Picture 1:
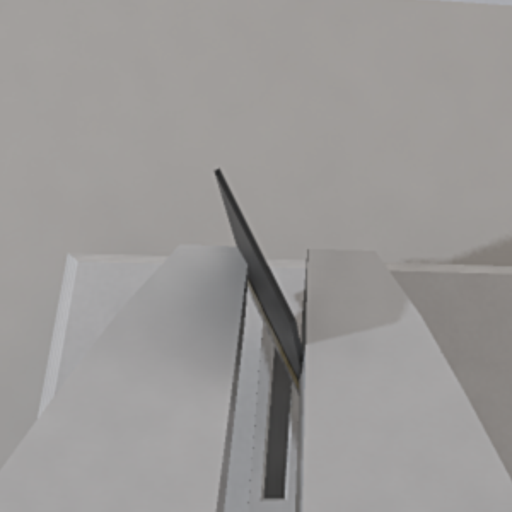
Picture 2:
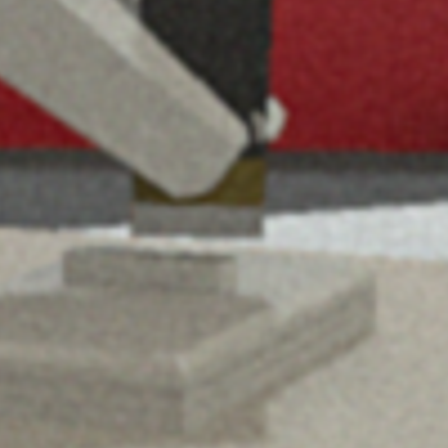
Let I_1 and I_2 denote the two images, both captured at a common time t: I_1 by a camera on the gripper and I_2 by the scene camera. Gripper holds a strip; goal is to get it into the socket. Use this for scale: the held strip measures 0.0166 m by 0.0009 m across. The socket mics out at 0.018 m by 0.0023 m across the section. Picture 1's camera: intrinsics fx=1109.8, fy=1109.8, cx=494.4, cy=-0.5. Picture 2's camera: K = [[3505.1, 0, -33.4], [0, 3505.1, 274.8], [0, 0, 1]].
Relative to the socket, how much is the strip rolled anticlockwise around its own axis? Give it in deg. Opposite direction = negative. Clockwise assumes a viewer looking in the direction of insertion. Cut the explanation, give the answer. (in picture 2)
28.8

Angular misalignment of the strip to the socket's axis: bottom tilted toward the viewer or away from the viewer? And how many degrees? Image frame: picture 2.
5.6 degrees toward

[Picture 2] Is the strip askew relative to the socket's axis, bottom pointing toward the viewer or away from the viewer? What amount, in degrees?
5.6 degrees toward

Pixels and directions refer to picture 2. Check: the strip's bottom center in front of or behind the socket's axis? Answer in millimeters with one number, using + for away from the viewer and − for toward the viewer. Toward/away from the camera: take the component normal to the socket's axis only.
-2.2

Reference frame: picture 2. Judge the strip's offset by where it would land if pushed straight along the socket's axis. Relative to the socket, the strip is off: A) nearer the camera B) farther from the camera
A

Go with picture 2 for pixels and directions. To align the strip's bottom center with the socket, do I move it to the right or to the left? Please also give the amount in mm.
5.8 mm left

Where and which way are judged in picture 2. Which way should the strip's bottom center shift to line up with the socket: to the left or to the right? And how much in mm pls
5.8 mm left

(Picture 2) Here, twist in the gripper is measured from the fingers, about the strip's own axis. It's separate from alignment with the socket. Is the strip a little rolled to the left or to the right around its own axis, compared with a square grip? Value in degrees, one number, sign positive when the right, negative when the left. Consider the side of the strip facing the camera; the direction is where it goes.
28.8
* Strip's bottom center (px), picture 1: (282, 352)
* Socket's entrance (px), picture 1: (279, 413)
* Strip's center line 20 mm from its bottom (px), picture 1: (267, 293)
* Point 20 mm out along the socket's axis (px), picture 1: (285, 363)
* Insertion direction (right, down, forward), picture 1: [-0.19, 0.55, 0.81]
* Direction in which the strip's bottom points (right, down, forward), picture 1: [-0.08, 0.56, 0.83]
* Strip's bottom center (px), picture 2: (196, 238)
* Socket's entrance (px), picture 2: (149, 253)
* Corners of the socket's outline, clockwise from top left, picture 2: (79, 249), (86, 246), (220, 256), (213, 259)
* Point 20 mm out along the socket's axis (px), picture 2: (149, 93)
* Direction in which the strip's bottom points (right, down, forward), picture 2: [-0.04, 0.99, 0.09]
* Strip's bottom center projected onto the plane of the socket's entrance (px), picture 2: (196, 256)
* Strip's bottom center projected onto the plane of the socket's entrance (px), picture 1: (281, 358)
